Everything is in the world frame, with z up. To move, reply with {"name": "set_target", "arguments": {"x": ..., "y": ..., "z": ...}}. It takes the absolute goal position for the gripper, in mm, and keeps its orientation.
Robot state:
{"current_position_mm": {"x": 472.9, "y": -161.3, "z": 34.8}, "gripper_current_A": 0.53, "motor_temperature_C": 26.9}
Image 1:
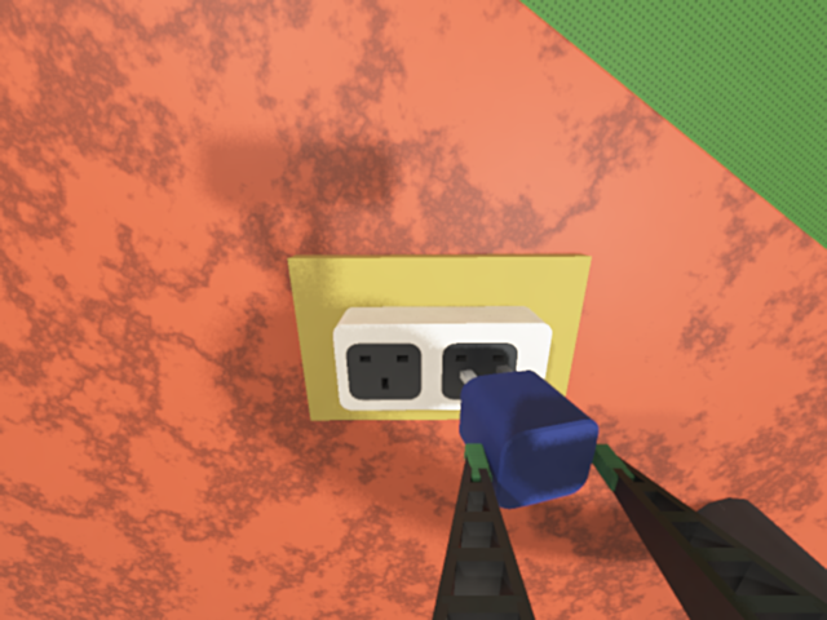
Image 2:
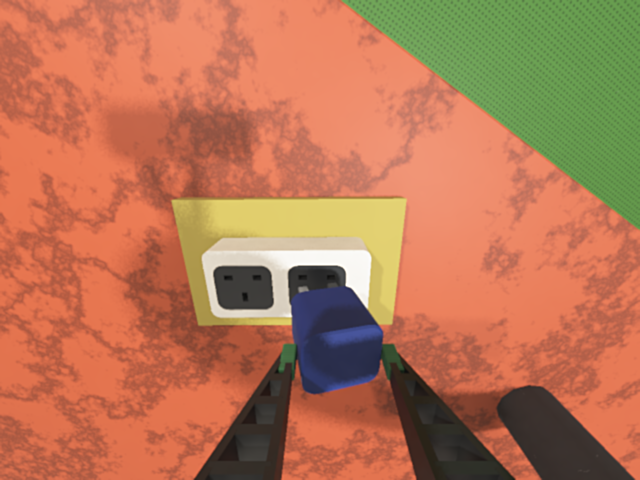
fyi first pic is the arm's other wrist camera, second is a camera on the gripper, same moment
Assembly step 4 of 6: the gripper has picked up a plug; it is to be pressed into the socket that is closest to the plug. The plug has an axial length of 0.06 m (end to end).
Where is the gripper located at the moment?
{"x": 472.9, "y": -161.3, "z": 34.8}
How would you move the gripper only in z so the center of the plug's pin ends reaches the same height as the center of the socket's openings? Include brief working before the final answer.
Now at {"x": 472.9, "y": -161.3, "z": 34.8}
Move by {"x": 0.0, "y": 0.0, "z": -9.3}
x: 472.9 + 0.0 = 472.9
y: -161.3 + 0.0 = -161.3
z: 34.8 - 9.3 = 25.5
So: {"name": "set_target", "arguments": {"x": 472.9, "y": -161.3, "z": 25.5}}
